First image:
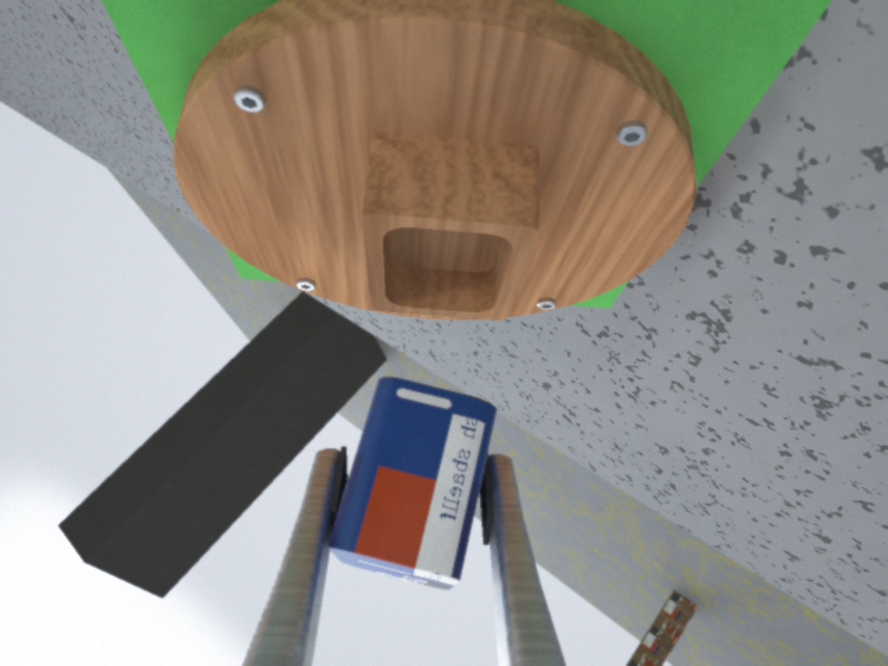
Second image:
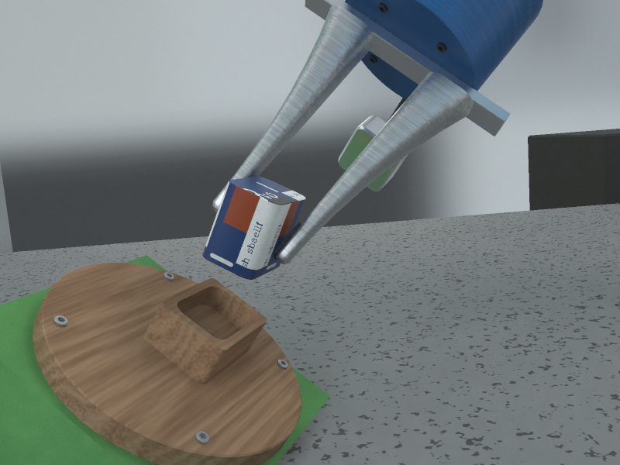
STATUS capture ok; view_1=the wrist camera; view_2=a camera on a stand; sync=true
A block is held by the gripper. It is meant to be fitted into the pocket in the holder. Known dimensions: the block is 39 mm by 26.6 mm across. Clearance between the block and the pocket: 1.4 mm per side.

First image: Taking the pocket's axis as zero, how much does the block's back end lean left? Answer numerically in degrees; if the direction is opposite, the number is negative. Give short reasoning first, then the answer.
Leading end at (434,414)
30 mm back along its center line: (401,543)
If it were straight, that would be at (425,548)
The difference has a component of 24.3 px left
At about 4.59 px/mm, that's 24.3 / 4.59 = 5.3 mm
Its back end leans asin(5.3 / 30) = 10° that way, so its leading end points right
Answer: 10
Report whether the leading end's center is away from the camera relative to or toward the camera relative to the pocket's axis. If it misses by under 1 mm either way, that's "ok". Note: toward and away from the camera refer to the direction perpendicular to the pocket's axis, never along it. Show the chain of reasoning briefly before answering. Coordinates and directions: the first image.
The first image: leading end at (434,414), pocket at (444,275)
The second image: leading end at (242,260), pocket at (217,311)
Let g be the gap along the axis, d the offset away from the first image's camera, and s the offset to the right in the first image
s ≈ -0.1 mm
In the first image it looks 32.9 mm out along the axis: 0.89 g + 0.46 d = 32.9
In the second image it looks 25.4 mm out along the axis: 0.88 g - 0.47 d - 0.12 s = 25.4
Solving: g = 33.0 mm, d = 7.7 mm
Answer: Away
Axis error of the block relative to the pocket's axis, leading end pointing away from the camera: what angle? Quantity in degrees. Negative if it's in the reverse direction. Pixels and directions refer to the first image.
2
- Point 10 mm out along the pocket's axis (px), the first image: (441,312)
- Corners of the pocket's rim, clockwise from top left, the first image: (381,224), (517,236), (492,314), (385,305)
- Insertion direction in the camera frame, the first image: [0.06, -0.92, 0.38]
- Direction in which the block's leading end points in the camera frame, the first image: [0.23, -0.88, 0.41]
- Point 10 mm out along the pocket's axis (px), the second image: (227,295)
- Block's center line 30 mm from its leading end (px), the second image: (264,201)
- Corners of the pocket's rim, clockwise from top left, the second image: (172,304), (215,283), (259,317), (220,342)
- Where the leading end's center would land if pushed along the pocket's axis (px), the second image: (210,315)
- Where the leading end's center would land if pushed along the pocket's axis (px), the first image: (442,288)
